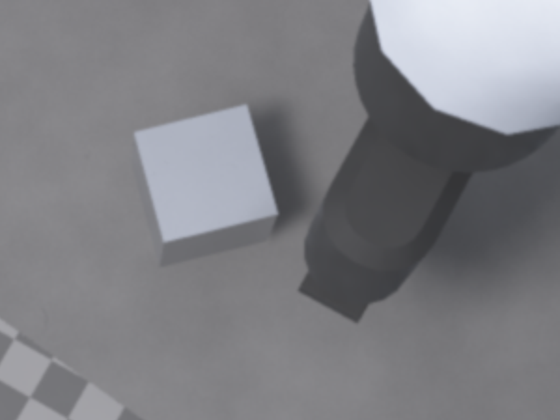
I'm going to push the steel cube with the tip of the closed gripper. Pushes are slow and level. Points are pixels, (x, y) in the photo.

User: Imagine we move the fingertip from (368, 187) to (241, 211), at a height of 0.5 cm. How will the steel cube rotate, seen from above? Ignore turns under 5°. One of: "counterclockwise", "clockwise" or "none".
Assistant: clockwise
